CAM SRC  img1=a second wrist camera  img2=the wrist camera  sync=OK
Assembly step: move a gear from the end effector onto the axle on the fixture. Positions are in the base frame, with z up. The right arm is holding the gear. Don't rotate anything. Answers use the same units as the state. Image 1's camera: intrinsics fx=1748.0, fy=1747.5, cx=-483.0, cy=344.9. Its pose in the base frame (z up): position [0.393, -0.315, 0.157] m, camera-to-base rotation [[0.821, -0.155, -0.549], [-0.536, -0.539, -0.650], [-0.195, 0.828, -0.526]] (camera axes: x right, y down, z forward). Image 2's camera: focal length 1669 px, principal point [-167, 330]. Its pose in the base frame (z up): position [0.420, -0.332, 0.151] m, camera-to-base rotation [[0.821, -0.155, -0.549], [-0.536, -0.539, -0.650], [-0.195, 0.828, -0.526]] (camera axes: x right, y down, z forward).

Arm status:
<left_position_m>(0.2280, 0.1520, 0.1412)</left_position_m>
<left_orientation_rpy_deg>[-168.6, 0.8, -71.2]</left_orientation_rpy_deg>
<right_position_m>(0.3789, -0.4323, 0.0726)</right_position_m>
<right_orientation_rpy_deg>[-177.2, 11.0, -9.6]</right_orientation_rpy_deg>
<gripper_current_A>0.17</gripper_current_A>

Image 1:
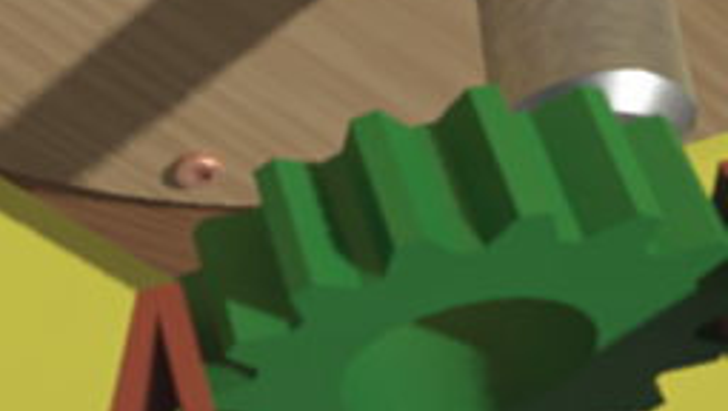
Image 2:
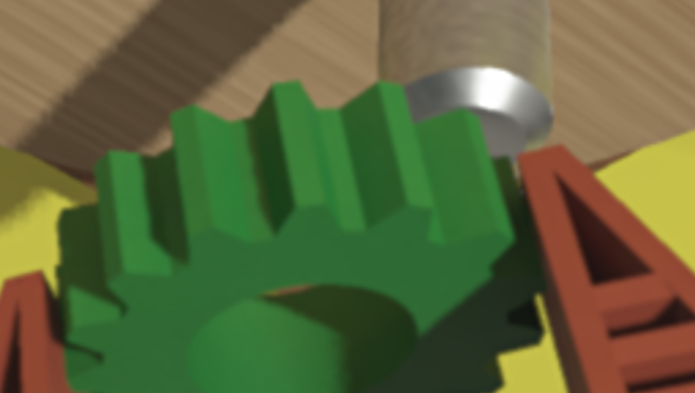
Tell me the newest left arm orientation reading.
[-168.6, 0.8, -71.2]
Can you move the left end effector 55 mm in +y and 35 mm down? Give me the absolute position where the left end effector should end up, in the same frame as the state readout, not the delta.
(0.2280, 0.2070, 0.1062)
